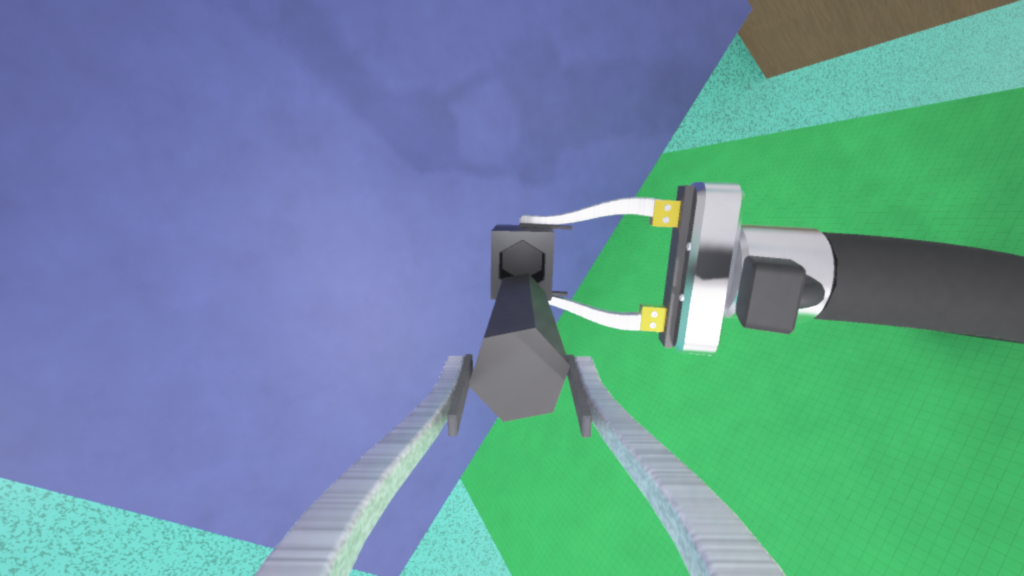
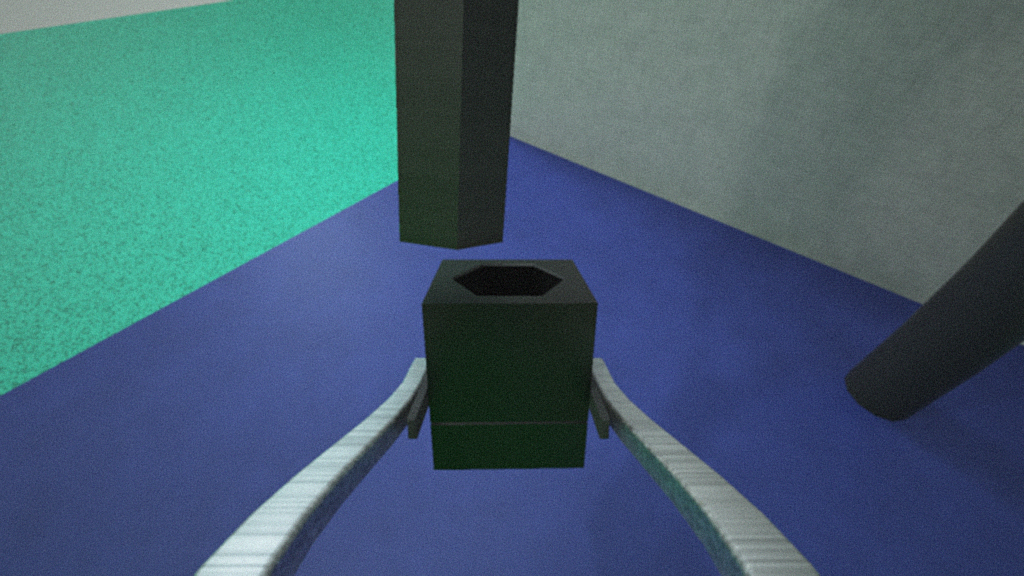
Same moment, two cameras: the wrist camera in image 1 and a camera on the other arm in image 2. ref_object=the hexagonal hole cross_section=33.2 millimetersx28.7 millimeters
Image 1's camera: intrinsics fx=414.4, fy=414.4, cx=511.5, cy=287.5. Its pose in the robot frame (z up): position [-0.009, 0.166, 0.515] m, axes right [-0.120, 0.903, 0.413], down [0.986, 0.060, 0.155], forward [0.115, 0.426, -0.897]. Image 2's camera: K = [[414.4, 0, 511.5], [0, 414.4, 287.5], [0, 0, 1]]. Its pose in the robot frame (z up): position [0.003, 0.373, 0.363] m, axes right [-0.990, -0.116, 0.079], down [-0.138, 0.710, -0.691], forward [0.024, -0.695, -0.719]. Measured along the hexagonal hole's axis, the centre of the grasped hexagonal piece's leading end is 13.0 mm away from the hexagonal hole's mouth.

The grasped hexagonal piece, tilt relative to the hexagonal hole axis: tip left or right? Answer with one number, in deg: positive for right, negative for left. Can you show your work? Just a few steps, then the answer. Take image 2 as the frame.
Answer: Tip at [449, 234]
50 mm back along its center line: [453, 37]
If it were straight, that would be at [440, 36]
The difference has a component of 13.1 px right
At about 4.07 px/mm, that's 13.1 / 4.07 = 3.2 mm
Its back end leans asin(3.2 / 50) = 4° that way, so its tip points left
=> -4

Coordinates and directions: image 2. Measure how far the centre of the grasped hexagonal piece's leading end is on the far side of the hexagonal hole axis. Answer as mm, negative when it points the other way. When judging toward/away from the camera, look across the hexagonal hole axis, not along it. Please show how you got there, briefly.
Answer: Tip at [449, 234], hexagonal hole at [508, 278]
Gap along the axis ≈ 13.0 mm
Pushed straight in, it lands at [451, 277]
Its miss has a component of 1.6 px away from the camera
Scale that way ≈ 1.07 px/mm
Offset = 1.6 / 1.07 = 1.5 mm
=> 1.5

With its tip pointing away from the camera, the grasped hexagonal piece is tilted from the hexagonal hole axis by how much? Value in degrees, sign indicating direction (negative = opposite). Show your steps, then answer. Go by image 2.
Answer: If it were straight, the grasped hexagonal piece would be seen about 77° from end-on
It's seen about 76° from end-on
Its back end leans 77 - 76 = 1° towards the camera, so its tip points away from the camera
=> 1

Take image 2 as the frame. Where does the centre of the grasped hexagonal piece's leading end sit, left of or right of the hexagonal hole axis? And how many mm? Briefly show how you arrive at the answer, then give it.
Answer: Tip at [449, 234], hexagonal hole at [508, 278]
Gap along the axis ≈ 13.0 mm
Pushed straight in, it lands at [451, 277]
Its miss has a component of 57.4 px left
Scale that way ≈ 3.34 px/mm
Offset = 57.4 / 3.34 = 17.2 mm
=> 17.2 mm left

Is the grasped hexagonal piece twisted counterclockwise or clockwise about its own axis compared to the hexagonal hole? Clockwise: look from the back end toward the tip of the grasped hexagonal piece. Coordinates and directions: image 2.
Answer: Clockwise

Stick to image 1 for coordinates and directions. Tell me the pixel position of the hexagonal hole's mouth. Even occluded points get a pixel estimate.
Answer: [521, 266]

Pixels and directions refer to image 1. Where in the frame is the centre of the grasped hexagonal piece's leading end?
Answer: [520, 297]

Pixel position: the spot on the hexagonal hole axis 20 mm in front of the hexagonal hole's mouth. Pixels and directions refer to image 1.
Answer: [521, 272]

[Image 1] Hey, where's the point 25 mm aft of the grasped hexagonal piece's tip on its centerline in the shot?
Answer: [519, 305]

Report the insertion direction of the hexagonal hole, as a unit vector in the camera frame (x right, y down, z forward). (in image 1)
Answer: [0.03, -0.23, 0.97]

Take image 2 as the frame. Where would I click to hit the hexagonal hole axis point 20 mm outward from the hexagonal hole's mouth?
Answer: [509, 211]

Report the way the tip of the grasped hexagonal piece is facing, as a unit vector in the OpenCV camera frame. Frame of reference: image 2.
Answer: [-0.07, 0.93, 0.35]

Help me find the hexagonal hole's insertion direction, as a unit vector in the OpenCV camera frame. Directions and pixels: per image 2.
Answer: [-0.01, 0.94, 0.34]

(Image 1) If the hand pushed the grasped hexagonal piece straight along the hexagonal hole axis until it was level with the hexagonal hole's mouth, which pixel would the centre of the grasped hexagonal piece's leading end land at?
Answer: [520, 292]
